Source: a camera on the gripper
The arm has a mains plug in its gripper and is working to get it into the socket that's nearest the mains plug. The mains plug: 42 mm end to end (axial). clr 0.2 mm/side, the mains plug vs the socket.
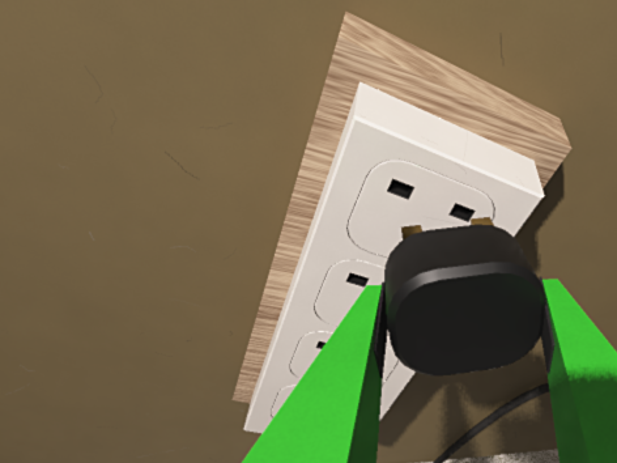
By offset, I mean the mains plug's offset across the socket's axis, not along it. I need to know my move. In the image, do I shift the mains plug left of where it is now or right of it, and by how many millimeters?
Left of it, 8.7 mm
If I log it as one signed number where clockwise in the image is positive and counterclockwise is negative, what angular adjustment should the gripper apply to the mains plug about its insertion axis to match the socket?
28°
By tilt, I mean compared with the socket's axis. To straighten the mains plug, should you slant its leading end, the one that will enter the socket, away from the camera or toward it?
toward
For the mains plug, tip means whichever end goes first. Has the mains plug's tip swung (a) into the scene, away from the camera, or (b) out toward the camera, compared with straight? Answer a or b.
a
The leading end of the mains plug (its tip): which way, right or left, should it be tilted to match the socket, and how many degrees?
Right, 6°
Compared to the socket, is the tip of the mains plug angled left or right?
Left.
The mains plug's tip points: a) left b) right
a
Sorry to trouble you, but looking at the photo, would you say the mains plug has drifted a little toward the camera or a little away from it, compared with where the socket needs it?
away
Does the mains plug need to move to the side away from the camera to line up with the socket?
No
